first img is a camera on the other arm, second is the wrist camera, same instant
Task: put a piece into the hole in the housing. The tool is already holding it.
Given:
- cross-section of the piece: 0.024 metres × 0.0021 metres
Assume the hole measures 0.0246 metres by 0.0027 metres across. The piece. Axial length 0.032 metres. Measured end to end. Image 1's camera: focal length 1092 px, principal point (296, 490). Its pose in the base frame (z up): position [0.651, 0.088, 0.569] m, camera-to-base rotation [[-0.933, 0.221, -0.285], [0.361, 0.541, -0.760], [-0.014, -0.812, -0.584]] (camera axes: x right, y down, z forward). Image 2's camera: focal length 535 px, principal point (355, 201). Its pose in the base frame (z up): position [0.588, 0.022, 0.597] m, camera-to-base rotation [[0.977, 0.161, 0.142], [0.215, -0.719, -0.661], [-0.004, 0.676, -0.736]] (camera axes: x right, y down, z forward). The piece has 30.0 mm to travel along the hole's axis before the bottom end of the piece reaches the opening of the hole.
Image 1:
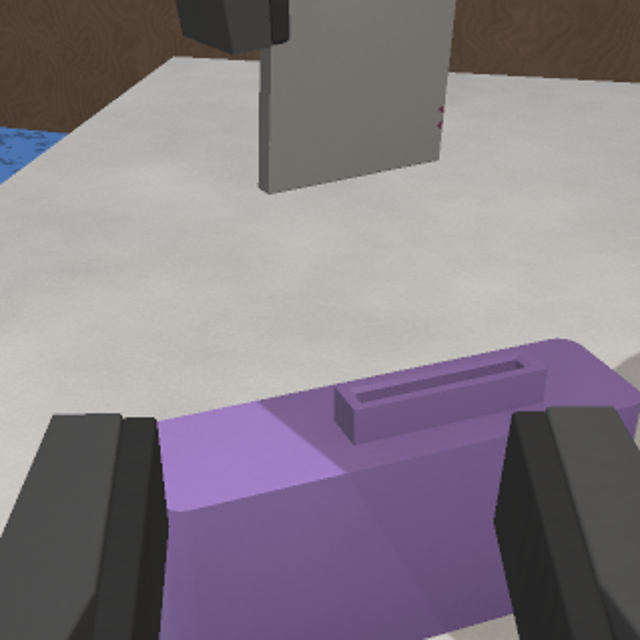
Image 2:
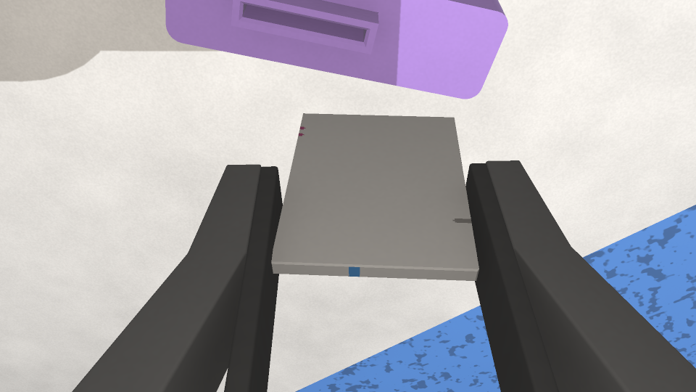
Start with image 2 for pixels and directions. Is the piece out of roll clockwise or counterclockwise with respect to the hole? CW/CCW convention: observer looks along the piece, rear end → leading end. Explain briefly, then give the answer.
Across its leading end, its midline runs from (303, 118) to (453, 122)
Matched to the hole, that would run from (304, 104) to (449, 135)
So it's rolled about 12° counterclockwise
Answer: counterclockwise

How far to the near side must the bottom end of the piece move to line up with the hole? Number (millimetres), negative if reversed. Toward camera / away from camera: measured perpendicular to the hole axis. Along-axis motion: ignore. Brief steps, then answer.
Image 2: leading end at (378, 120), hole at (304, 24)
Image 1: leading end at (352, 174), hole at (442, 377)
Let g be the gap along the axis, d the offset away from image 2's camera, and s the offset to the right in image 2
s ≈ 14.0 mm
In image 2 it looks 11.9 mm out along the axis: 0.42 g + 0.9 d - 0.13 s = 11.9
In image 1 it looks 22.4 mm out along the axis: 0.87 g + 0.39 d - 0.3 s = 22.4
Solving: g = 30.0 mm, d = 1.2 mm
Answer: +1.2

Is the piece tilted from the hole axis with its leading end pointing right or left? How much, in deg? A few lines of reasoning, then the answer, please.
Leading end at (378, 120)
30 mm back along its center line: (374, 259)
If it were straight, that would be at (385, 262)
The difference has a component of 11.3 px left
At about 8.38 px/mm, that's 11.3 / 8.38 = 1.3 mm
Its rear end leans asin(1.3 / 30) = 2° that way, so its leading end points right
Answer: 2 degrees right

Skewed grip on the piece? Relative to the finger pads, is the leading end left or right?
right

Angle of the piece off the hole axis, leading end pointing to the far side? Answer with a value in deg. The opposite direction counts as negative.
+1

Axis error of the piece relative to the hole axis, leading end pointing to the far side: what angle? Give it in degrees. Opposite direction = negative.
+1
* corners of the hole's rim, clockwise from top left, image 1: (354, 390), (516, 355), (527, 364), (362, 400)
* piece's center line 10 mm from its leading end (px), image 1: (357, 84)
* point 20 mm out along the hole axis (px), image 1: (452, 236)
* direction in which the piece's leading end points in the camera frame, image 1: [-0.03, 0.82, 0.57]
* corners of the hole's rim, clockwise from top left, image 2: (243, 4), (366, 31), (363, 43), (241, 18)
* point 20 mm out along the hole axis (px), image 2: (296, 75)
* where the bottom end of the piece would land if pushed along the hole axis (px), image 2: (374, 36)
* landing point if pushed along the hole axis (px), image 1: (348, 400)
